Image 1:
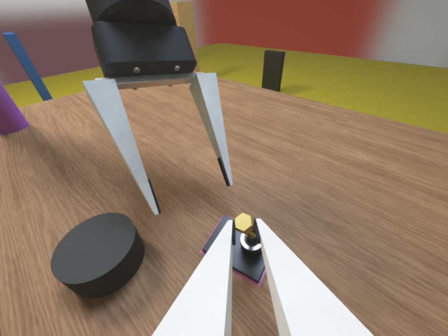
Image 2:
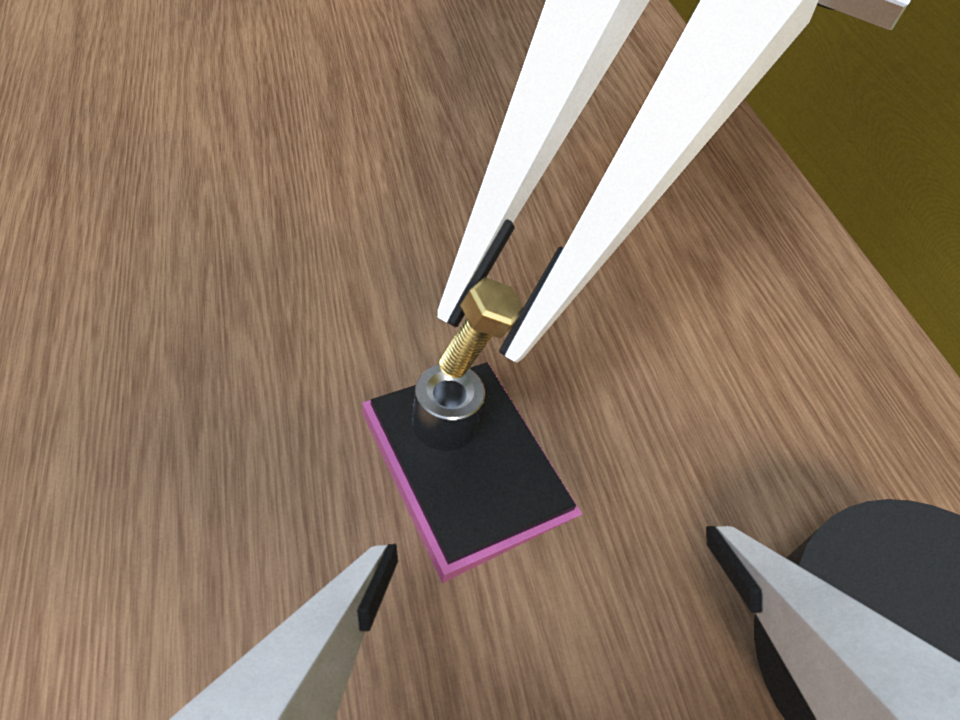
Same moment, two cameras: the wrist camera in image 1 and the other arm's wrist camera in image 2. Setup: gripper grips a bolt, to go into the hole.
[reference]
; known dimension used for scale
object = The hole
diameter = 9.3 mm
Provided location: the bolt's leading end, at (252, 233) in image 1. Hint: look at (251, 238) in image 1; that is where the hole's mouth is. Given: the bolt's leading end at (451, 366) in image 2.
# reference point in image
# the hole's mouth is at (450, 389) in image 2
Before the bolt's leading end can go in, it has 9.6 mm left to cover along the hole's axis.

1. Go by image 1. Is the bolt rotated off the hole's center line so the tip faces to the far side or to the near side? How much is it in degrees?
far side, 11 deg
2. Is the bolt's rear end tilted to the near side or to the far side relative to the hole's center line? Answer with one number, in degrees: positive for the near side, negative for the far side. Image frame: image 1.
11
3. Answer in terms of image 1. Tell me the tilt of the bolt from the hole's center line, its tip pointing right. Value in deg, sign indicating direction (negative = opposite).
13
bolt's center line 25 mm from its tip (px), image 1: (244, 223)
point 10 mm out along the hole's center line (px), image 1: (251, 233)
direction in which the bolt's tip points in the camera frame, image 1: [0.34, 0.53, 0.78]
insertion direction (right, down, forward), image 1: [0.10, 0.69, 0.71]
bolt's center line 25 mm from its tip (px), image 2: (493, 307)
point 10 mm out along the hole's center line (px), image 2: (454, 367)
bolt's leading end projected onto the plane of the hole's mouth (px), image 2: (448, 388)
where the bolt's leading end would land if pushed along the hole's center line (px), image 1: (252, 238)
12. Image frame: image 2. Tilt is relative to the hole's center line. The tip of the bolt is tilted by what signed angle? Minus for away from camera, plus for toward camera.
+2°
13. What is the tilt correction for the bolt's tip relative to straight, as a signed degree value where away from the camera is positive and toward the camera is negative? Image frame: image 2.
+2°
